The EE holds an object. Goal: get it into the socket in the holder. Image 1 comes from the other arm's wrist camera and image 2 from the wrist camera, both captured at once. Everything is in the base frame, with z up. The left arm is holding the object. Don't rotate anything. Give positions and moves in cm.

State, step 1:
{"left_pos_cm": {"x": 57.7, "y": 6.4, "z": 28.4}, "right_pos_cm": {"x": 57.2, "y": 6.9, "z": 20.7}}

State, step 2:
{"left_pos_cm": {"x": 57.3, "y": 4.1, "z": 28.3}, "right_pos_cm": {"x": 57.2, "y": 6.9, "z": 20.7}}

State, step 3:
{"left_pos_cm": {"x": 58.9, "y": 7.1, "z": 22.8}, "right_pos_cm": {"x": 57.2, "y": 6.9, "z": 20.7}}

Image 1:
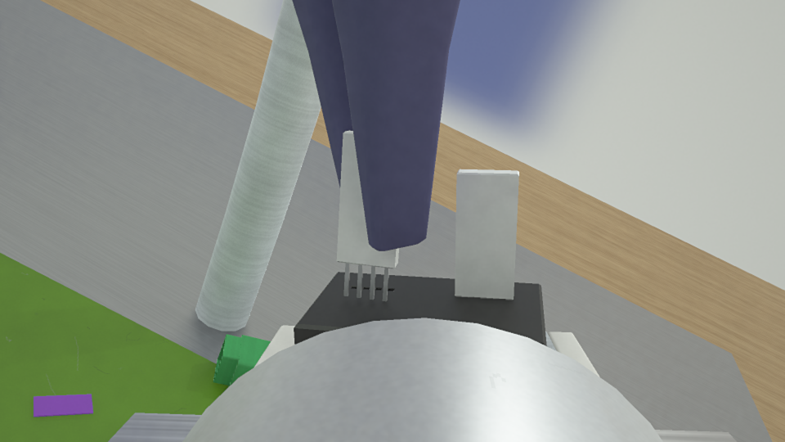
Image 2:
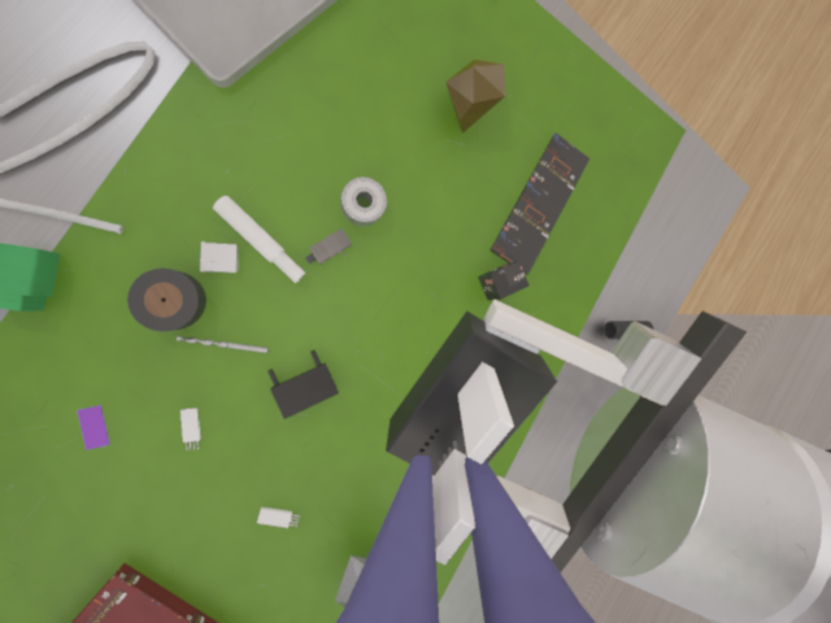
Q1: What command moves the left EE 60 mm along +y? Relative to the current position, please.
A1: {"x": 0.0, "y": 6.0, "z": 0.0}
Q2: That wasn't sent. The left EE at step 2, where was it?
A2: {"x": 57.3, "y": 4.1, "z": 28.3}
